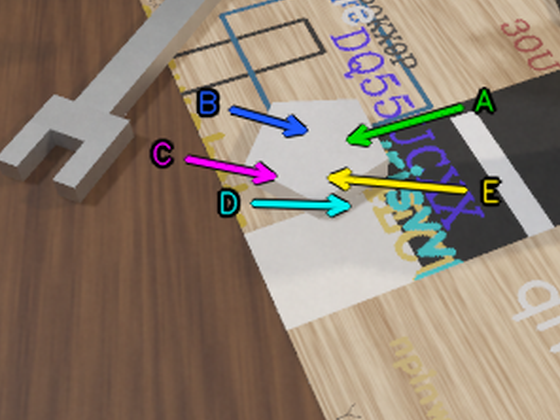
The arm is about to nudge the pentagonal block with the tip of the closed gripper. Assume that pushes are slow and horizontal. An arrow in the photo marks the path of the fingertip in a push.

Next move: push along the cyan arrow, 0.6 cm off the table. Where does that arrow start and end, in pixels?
From (254, 203) to (346, 206)

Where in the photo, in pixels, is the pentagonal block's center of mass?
(316, 152)

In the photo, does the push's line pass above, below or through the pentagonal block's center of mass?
Below it

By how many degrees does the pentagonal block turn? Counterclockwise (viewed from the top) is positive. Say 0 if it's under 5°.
23
